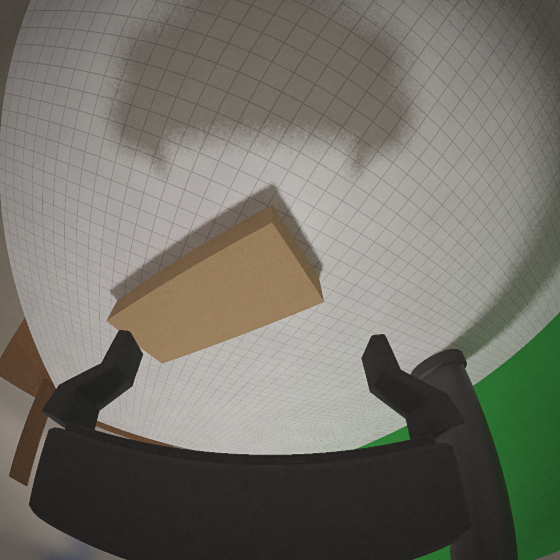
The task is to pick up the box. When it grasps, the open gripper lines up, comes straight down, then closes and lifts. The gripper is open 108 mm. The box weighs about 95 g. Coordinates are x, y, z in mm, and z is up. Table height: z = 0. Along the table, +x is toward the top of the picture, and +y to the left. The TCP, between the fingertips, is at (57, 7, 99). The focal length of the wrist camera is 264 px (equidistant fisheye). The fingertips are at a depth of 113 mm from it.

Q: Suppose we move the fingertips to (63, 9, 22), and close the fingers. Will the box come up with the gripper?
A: No
